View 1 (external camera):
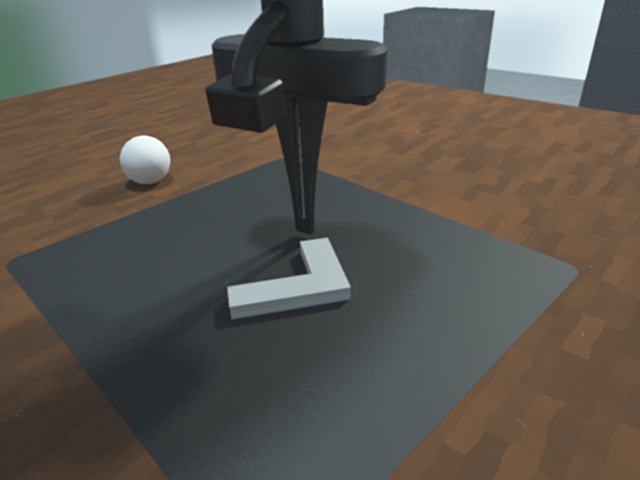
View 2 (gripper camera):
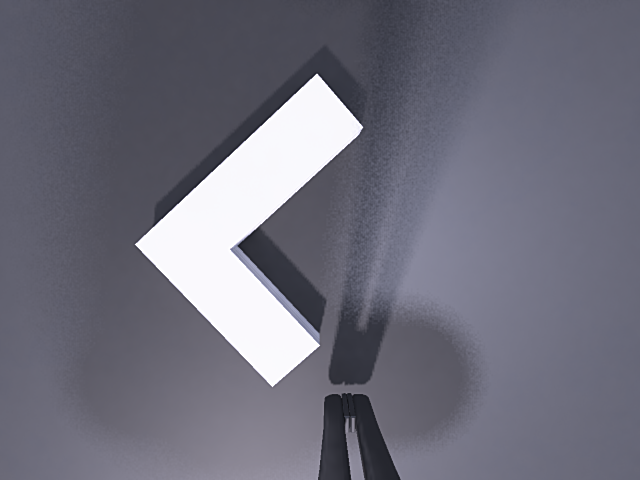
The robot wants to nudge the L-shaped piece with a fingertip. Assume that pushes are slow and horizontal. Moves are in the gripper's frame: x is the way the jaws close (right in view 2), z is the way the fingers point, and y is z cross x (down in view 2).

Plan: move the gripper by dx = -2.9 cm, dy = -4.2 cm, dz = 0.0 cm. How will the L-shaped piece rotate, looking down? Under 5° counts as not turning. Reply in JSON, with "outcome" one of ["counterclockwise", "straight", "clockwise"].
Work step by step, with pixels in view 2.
The push goes from [346, 400] to [266, 289].
In view 2, it goes mostly up.
The center of mass is at [252, 233].
The push's line passes left of the center of mass.
Pushing up, left of the center of mass, turns it clockwise.
Answer: {"outcome": "clockwise"}
